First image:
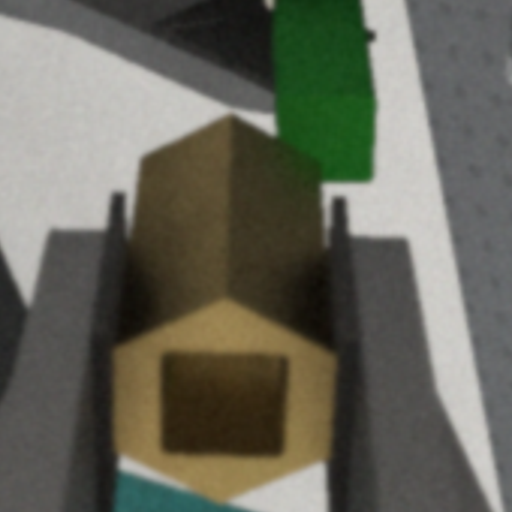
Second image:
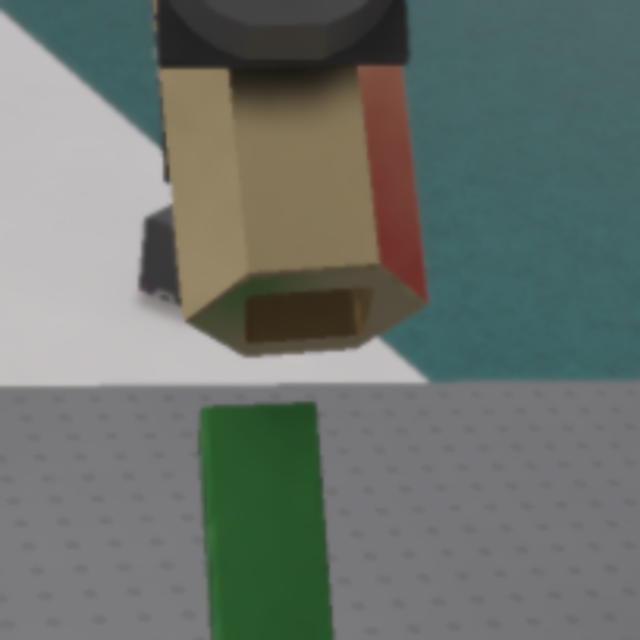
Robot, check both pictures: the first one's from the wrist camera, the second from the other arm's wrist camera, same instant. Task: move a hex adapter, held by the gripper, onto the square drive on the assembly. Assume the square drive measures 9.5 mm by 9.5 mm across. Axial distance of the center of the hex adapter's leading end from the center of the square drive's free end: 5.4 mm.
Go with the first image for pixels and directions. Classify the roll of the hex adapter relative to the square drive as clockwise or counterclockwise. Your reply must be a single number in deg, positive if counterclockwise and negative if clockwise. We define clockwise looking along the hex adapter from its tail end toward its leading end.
-1.6

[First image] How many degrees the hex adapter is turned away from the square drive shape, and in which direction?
1.6° clockwise

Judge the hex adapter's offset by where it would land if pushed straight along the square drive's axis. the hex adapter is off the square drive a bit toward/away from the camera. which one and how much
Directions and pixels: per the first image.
away, 3.5 mm

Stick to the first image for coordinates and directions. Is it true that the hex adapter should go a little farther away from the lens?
No

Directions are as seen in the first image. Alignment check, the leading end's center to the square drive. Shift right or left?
Right

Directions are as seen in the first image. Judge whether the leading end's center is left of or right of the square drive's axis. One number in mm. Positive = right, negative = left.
-9.4

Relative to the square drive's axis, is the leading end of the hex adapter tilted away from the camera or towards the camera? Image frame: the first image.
Away
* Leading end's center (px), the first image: (229, 203)
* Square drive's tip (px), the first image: (326, 140)
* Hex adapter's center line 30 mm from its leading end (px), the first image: (223, 386)
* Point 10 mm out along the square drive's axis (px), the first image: (330, 192)
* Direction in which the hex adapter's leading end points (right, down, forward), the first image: [0.05, -0.50, 0.86]
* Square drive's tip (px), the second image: (255, 422)
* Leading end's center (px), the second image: (307, 316)
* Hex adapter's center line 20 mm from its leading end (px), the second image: (282, 77)
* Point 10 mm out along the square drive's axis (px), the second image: (247, 308)
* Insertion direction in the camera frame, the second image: [0.07, 0.99, -0.13]
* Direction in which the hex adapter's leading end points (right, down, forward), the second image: [0.10, 0.99, -0.12]
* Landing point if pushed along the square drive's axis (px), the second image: (311, 382)
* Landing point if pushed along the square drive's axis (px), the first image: (229, 175)
